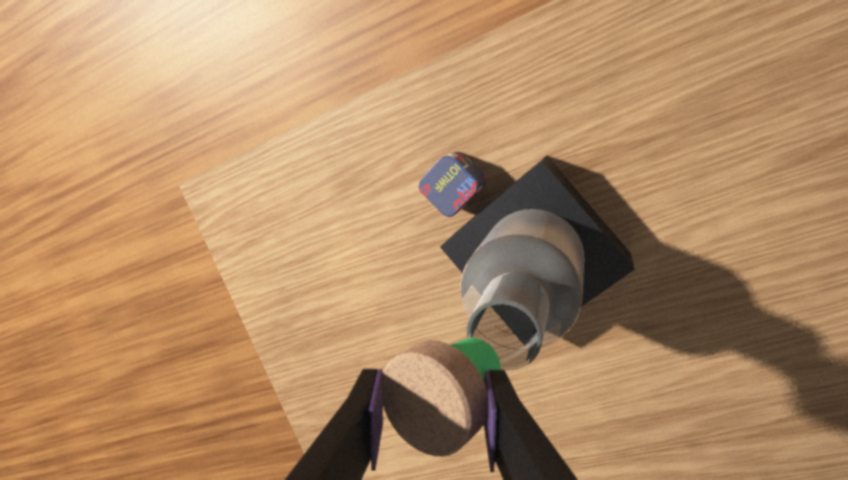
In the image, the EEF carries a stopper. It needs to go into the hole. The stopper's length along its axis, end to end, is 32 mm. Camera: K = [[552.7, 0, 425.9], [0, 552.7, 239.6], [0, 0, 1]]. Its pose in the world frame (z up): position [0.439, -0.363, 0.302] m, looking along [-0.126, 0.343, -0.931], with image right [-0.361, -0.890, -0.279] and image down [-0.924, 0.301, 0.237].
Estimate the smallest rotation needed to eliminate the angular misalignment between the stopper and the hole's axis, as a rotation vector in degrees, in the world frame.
[17, -7, 0]
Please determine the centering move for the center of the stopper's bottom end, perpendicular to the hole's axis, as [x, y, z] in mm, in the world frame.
[2.0, -7.7, 0.0]
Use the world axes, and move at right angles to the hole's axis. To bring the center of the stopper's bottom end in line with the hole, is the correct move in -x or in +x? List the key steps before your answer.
Move right ≈ 4.5 mm, along [-0.65, -0.76, 0.00]
Move away from the camera ≈ -6.5 mm, along [-0.76, 0.65, 0.00]
x: 4.5 × -0.65 + -6.5 × -0.76 = 2.0 mm
So: +x
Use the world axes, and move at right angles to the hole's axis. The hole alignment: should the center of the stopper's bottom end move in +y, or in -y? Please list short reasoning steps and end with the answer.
Move right ≈ 4.5 mm, along [-0.65, -0.76, 0.00]
Move away from the camera ≈ -6.5 mm, along [-0.76, 0.65, 0.00]
y: 4.5 × -0.76 + -6.5 × 0.65 = -7.6 mm
So: -y
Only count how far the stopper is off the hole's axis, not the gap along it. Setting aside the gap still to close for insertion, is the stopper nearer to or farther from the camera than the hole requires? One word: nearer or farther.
farther
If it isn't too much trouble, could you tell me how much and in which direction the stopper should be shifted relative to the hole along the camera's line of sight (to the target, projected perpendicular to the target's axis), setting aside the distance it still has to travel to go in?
6.5 mm toward the camera
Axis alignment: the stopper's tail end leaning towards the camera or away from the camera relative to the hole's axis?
away
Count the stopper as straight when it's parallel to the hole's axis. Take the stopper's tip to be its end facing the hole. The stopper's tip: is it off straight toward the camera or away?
Toward, by 6°.
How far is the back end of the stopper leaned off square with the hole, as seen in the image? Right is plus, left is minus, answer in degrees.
-17°
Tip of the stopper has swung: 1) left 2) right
2
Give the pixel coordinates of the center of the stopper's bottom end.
(477, 362)
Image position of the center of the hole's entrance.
(503, 336)
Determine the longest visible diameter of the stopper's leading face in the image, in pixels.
53 px
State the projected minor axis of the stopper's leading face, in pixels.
40 px
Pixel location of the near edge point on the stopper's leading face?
(485, 341)
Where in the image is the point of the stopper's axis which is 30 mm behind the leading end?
(424, 404)
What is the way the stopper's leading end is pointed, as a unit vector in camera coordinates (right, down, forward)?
[0.57, -0.21, 0.80]
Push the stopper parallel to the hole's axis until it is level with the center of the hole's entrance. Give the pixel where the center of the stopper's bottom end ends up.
(484, 347)
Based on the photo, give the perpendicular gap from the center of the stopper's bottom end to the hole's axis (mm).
7.9 mm
